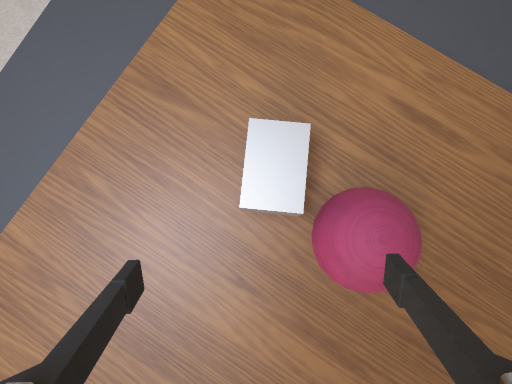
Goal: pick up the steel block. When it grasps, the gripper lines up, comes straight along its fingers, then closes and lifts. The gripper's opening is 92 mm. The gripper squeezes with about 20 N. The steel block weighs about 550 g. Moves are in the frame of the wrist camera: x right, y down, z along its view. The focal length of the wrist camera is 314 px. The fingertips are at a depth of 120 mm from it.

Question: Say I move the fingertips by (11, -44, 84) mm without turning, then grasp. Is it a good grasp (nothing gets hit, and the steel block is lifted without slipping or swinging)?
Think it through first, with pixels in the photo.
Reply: Open fingertips: (205, 173) and (347, 169)
Their height above the table: 25 mm
Way in: clear.
The fingers overlap it by 9 mm from their tips.
Width at the pads: 41 mm
Once gripped, the pads press on it about 5° from head-on.
Weight: about 550 g
Center of mass: (274, 169)
The pads can hold that.
Answer: Yes

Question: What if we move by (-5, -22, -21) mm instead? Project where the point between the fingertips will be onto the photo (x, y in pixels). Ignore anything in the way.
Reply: (248, 217)
